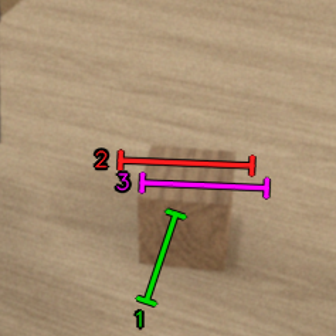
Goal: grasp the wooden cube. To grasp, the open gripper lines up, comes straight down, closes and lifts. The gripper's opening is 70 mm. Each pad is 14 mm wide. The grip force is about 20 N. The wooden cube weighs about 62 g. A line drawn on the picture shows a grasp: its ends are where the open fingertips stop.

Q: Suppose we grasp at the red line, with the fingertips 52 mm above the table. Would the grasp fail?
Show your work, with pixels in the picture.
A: Open fingertips: [120, 160] and [252, 165]
Way in: clear.
Between the pads: nothing. They close 5 mm short of it.
Answer: Yes
